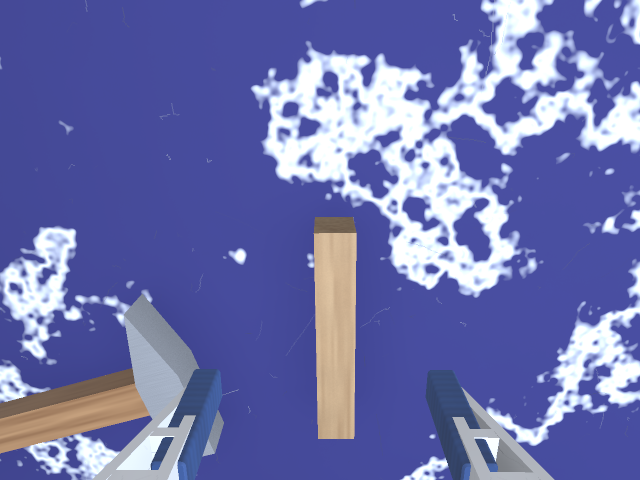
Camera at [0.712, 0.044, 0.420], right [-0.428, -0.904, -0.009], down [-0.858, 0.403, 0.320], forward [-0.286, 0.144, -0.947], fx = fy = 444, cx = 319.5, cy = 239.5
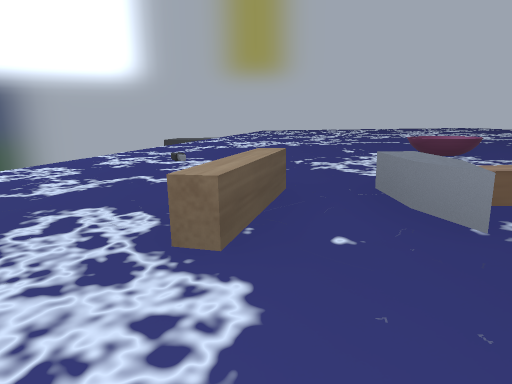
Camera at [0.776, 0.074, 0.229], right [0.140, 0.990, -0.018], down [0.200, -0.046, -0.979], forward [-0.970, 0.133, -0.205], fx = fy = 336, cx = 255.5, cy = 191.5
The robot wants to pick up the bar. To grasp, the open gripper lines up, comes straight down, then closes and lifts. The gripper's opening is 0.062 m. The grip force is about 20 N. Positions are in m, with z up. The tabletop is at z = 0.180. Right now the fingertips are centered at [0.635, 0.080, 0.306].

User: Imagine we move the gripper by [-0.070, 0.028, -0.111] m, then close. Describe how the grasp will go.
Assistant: It's held firmly, and lifts cleanly.

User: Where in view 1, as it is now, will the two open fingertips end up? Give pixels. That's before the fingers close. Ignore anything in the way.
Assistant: [280, 372] and [384, 373]

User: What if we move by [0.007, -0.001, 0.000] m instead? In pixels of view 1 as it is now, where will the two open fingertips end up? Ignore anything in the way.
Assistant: [212, 364] and [420, 364]

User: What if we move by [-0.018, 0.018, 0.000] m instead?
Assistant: [200, 446] and [394, 447]

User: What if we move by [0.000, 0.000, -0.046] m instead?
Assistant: [246, 311] and [401, 311]

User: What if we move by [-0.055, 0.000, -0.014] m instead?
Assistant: [303, 475] and [472, 476]

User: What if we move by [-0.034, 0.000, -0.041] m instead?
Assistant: [283, 383] and [433, 383]

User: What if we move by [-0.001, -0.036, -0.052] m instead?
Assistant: [328, 273] and [483, 274]
